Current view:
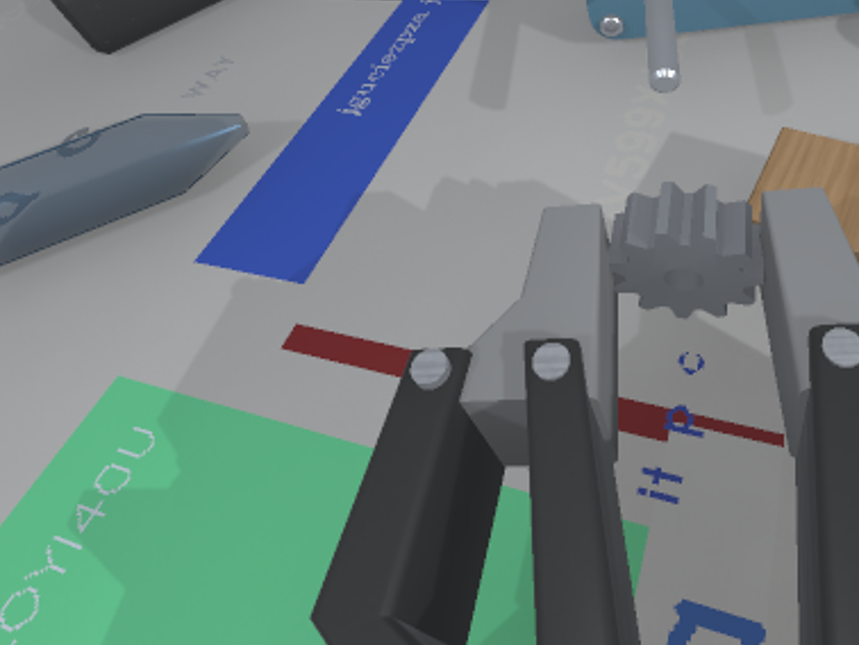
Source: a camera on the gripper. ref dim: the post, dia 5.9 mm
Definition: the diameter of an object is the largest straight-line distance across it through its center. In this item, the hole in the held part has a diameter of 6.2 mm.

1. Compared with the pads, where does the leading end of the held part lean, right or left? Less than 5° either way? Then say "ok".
right
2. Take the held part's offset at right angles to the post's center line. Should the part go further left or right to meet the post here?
left
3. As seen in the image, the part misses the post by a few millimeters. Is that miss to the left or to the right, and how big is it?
To the right, 1.7 mm
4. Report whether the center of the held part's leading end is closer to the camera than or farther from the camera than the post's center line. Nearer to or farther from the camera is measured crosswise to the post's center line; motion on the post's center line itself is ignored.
farther
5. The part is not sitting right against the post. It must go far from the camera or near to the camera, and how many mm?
Near to the camera, by 7.8 mm.
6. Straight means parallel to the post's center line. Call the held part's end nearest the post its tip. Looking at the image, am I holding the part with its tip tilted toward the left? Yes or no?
No
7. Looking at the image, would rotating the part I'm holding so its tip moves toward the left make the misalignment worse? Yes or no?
No
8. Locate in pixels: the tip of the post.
(664, 84)
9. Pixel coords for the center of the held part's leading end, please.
(687, 228)
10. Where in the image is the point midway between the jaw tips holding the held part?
(683, 242)
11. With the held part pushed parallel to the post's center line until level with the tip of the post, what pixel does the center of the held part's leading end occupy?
(676, 113)
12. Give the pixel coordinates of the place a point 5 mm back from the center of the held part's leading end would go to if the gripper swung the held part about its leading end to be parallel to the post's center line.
(689, 254)
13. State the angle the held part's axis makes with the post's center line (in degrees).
8°
